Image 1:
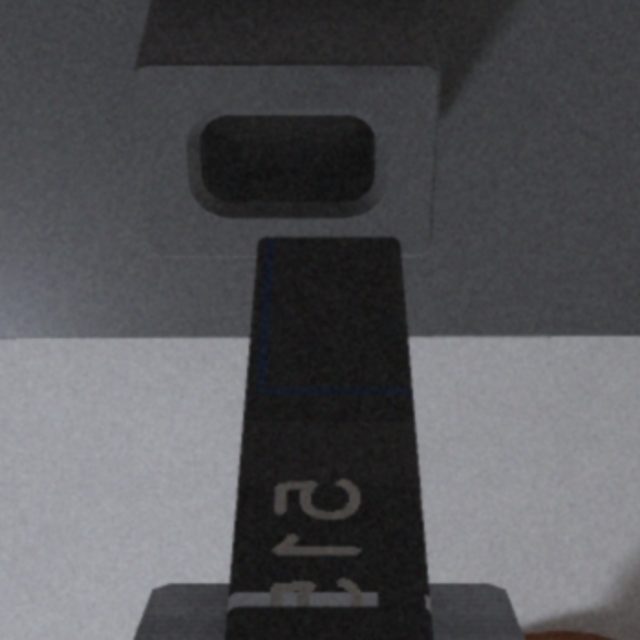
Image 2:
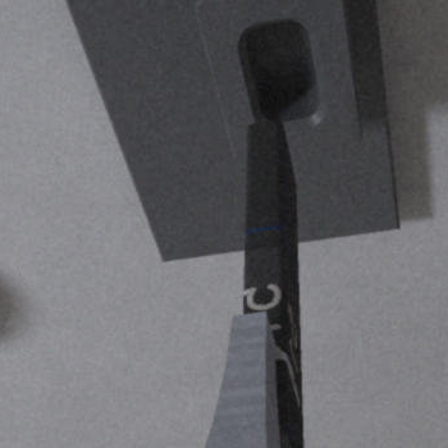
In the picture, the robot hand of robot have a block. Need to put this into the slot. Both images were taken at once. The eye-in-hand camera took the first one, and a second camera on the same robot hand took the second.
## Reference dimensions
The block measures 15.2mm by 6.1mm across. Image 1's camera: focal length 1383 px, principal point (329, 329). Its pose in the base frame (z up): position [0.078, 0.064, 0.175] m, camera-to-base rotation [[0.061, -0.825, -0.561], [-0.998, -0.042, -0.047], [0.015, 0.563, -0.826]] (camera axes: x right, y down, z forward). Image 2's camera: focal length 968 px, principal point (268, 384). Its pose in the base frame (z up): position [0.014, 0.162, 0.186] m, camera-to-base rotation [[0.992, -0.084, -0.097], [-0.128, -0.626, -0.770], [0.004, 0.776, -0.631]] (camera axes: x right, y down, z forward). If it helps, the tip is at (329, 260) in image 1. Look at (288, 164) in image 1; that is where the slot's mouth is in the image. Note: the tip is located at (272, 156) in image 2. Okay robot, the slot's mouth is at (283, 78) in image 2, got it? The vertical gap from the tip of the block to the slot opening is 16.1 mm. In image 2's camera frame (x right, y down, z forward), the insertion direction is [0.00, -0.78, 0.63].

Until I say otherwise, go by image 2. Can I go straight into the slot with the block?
No. Move the block 2 mm to the right and 5 mm nearer to the camera. Then push it straight in.
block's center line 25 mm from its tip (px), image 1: (329, 402)
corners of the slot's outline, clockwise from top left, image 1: (197, 120), (377, 120), (374, 207), (201, 208)
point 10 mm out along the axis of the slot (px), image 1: (287, 207)
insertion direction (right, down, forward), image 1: [-0.01, -0.56, 0.83]
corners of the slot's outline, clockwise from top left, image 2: (241, 32), (306, 21), (322, 119), (263, 129)
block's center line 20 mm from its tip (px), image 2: (272, 233)
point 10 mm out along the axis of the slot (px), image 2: (284, 111)
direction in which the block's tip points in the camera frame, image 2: [0.00, -0.77, 0.64]
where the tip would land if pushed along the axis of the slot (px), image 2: (272, 101)
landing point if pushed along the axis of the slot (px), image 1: (327, 187)
